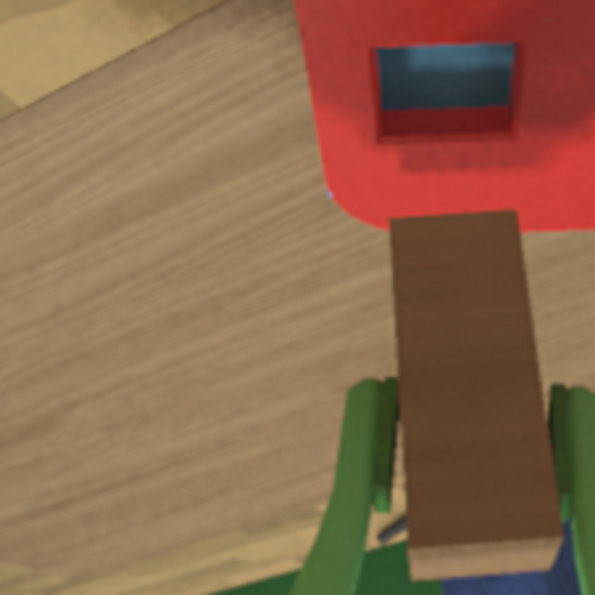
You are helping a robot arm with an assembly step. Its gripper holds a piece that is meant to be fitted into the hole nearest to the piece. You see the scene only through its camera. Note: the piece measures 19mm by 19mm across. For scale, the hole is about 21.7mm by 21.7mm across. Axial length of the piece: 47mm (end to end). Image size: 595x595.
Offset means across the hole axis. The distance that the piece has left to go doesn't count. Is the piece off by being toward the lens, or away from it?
Away from the lens, 11.6 mm.
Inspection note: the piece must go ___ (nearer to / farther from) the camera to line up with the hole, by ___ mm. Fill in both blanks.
Nearer to, 11.6 mm
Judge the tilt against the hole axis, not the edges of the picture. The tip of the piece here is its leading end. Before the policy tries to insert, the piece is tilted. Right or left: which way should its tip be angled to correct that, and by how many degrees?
Right, 2 degrees
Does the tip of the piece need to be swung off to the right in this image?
Yes.
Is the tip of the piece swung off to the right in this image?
No.
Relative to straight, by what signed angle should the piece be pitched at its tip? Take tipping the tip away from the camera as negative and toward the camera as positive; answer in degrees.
-3°
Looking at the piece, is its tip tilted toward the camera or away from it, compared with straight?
toward
